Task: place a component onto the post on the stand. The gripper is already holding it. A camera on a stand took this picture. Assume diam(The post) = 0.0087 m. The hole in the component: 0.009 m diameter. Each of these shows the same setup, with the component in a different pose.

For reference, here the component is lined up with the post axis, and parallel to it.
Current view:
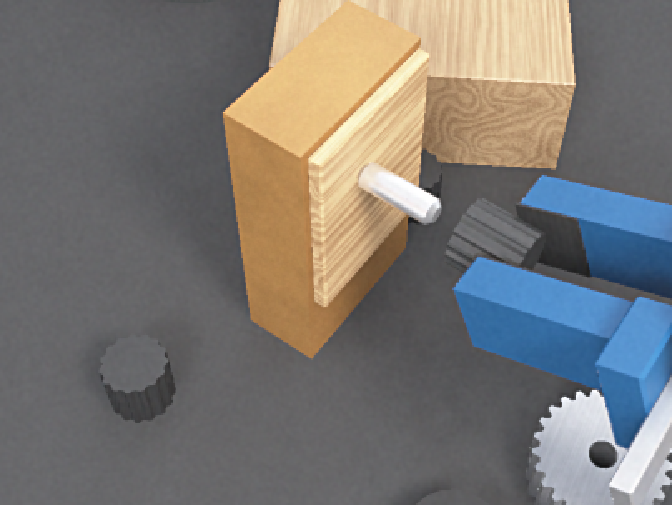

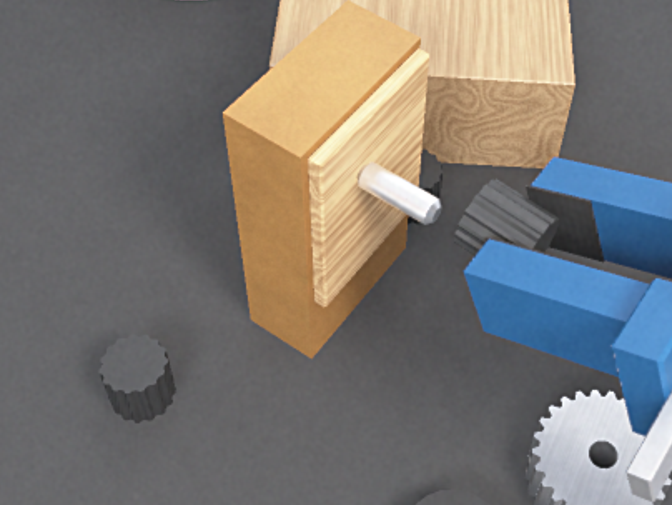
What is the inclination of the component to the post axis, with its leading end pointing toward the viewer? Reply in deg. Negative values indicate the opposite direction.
1
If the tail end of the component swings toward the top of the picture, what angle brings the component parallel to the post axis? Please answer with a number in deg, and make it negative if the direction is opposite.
3
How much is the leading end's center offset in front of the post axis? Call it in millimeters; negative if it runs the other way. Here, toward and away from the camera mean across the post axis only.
8.7
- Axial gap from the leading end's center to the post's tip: 12.2 mm

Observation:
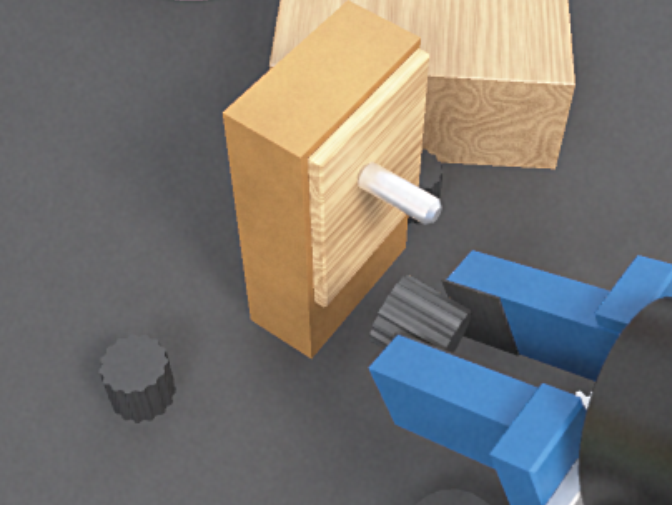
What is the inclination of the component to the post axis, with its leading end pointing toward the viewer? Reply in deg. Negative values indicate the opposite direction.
5
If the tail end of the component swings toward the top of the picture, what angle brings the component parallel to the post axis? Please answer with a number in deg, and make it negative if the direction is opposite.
-1
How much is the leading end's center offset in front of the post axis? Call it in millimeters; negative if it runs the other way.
3.9
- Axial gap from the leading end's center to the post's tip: 3.1 mm
